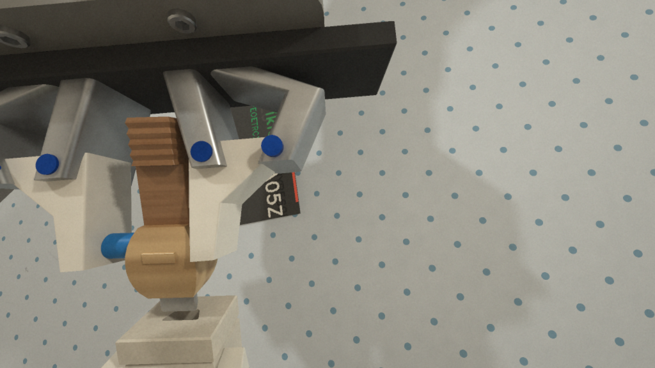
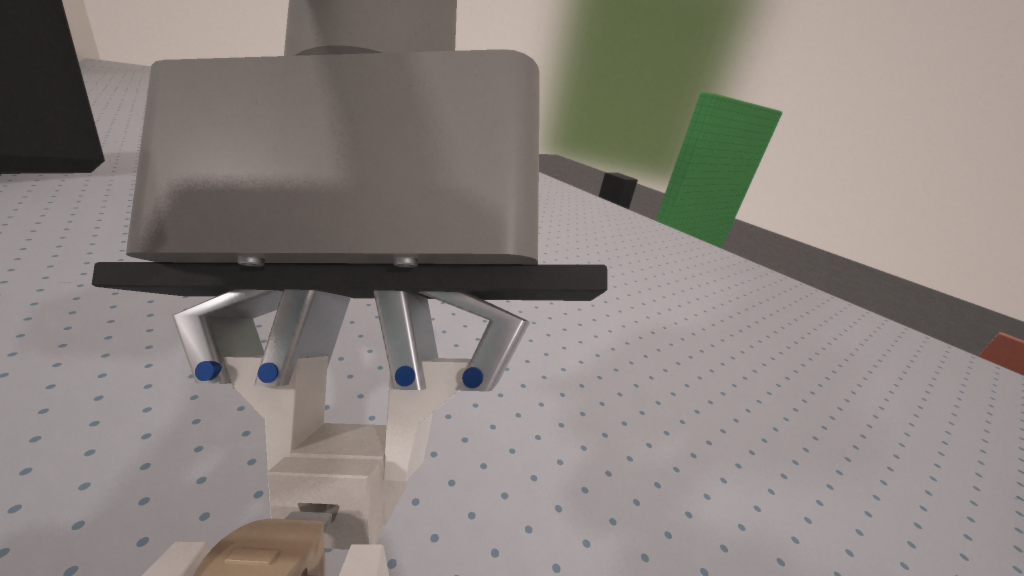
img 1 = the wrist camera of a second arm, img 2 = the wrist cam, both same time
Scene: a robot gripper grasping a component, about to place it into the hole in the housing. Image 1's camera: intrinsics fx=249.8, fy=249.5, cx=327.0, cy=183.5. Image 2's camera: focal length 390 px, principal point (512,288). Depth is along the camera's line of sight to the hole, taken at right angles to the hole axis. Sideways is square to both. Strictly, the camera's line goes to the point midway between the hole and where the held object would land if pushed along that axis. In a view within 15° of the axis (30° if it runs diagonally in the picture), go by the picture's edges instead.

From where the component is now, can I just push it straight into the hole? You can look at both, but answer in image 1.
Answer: Yes. It's lined up and straight, so guide it straight in.
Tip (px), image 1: (182,306)
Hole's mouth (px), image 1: (183,314)
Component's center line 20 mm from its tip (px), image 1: (173,231)
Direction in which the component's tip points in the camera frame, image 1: [0.03, 0.99, 0.15]
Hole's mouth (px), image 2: (318,512)
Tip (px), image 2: (312,520)
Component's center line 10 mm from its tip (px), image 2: (279,560)
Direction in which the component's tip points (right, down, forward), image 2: [0.07, -0.12, 0.99]
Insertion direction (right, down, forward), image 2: [0.07, -0.12, 0.99]
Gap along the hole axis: 0.0024 m
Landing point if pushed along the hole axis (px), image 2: (318,512)
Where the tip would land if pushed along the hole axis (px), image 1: (183,314)
